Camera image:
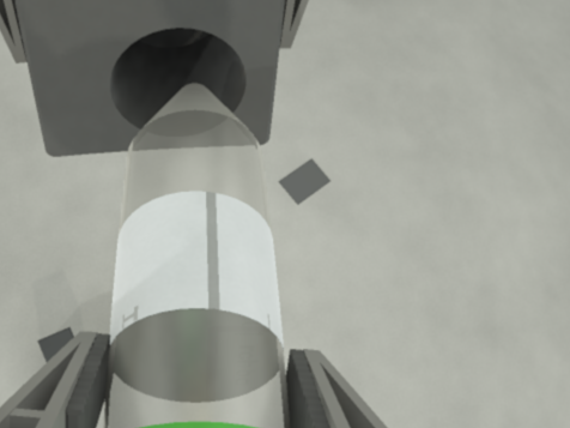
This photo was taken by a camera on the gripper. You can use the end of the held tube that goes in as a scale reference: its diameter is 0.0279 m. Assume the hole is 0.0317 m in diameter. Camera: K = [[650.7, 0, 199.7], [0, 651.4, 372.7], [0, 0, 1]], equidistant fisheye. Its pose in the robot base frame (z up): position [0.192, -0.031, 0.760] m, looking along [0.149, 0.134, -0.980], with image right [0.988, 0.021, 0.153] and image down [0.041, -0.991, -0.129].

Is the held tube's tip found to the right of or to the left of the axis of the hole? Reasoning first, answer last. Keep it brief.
Tip at (194, 95), hole at (178, 85)
Gap along the axis ≈ 2.1 mm
Pushed straight in, it lands at (193, 90)
Its miss has a component of 15.0 px right
Scale that way ≈ 4.31 px/mm
Offset = 15.0 / 4.31 = 3.5 mm
=> right

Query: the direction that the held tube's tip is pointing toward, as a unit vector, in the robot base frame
[0.03, 0.92, -0.40]

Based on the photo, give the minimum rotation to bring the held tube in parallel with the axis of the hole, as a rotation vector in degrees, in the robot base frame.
[0, 2, 4]

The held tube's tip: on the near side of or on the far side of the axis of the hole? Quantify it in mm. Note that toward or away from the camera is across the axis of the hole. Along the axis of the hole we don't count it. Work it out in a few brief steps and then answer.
Tip at (194, 95), hole at (178, 85)
Gap along the axis ≈ 2.1 mm
Pushed straight in, it lands at (193, 90)
Its miss has a component of 6.7 px to the far side
Scale that way ≈ 3.42 px/mm
Offset = 6.7 / 3.42 = 2.0 mm
=> far side, 2.0 mm

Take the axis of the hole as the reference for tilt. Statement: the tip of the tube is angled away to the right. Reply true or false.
true

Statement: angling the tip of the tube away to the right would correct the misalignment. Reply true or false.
false

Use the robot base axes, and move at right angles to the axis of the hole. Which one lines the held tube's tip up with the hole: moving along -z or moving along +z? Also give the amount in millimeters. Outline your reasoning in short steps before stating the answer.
Move right ≈ -3.5 mm, along [0.97, 0.12, 0.19]
Move to the far side ≈ -2.0 mm, along [0.22, -0.37, -0.90]
z: -3.5 × 0.19 + -2.0 × -0.9 = 1.1 mm
=> +z, 1.1 mm

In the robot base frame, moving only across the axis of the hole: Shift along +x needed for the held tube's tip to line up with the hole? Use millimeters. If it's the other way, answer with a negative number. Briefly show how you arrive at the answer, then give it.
Move right ≈ -3.5 mm, along [0.97, 0.12, 0.19]
Move to the far side ≈ -2.0 mm, along [0.22, -0.37, -0.90]
x: -3.5 × 0.97 + -2.0 × 0.22 = -3.8 mm
=> -3.8

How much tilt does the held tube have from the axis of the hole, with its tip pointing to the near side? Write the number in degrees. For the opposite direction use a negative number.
-1
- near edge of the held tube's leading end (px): (193, 83)
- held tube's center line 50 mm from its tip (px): (195, 255)
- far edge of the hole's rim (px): (184, 136)
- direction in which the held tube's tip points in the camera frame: [-0.01, -0.86, 0.52]
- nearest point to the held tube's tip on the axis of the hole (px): (178, 90)
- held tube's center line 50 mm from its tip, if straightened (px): (214, 257)
